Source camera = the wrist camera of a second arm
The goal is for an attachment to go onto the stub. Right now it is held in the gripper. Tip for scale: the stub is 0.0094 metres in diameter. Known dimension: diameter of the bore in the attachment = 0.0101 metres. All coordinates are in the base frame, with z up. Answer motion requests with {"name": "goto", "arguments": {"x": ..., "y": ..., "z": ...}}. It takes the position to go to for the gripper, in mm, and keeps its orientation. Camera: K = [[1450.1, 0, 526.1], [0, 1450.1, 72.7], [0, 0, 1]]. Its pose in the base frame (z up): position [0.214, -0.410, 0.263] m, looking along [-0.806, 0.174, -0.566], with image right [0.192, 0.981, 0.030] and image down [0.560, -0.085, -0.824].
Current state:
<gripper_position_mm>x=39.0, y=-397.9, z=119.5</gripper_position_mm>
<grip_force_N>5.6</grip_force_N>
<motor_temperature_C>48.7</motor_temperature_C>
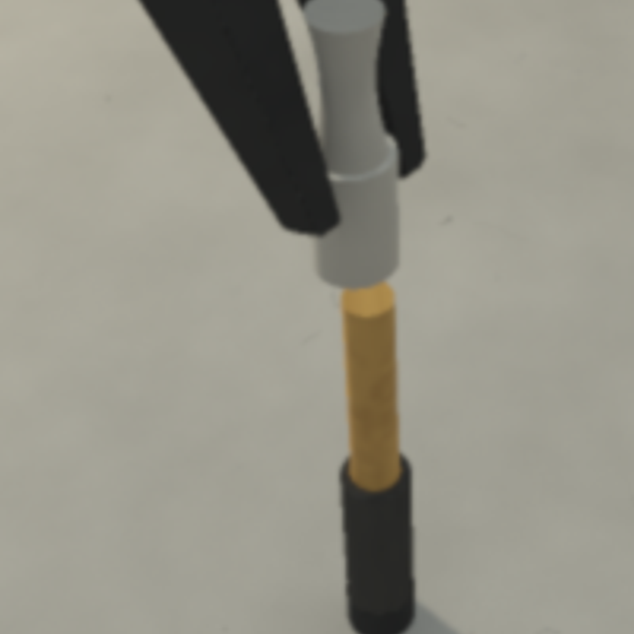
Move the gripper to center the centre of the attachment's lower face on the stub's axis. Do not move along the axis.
{"name": "goto", "arguments": {"x": 29.5, "y": -395.6, "z": 119.5}}
